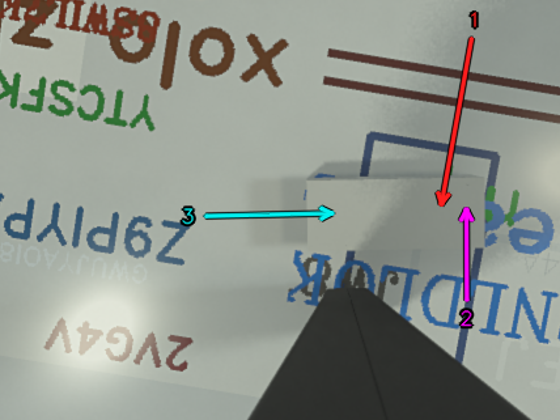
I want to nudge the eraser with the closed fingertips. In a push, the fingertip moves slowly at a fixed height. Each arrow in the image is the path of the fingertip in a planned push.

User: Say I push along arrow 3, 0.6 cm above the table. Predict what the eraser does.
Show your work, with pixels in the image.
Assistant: The push goes from [206, 216] to [331, 213].
In the image, it goes mostly right.
The center of mass is at [392, 211].
The push's line passes through the center of mass.
Pushing right, through the center of mass, slides it with almost no turn.
Answer: It slides along with almost no turn.
